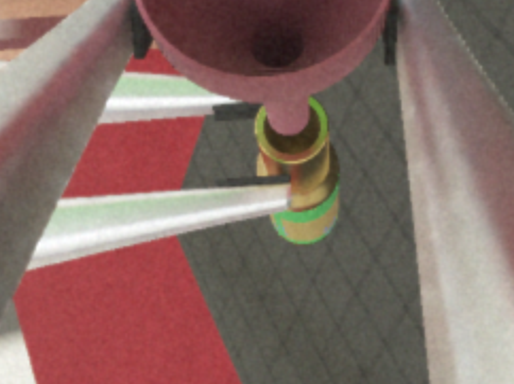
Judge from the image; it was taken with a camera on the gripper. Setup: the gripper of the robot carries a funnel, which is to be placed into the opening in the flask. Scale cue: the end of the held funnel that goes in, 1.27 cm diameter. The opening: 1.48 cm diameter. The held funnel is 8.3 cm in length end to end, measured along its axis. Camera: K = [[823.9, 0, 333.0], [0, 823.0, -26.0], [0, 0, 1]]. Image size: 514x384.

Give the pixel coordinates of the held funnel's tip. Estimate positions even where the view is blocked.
(288, 114)
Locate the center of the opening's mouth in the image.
(291, 126)
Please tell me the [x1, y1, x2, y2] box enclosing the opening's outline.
[263, 98, 320, 154]
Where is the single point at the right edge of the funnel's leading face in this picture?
(309, 111)
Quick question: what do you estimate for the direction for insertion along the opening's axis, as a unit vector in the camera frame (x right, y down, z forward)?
[0.00, 0.45, 0.89]
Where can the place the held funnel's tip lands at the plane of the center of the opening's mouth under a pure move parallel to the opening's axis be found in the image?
(290, 125)
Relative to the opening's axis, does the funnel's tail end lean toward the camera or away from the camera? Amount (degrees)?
0°
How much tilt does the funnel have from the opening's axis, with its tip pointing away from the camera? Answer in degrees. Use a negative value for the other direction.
0
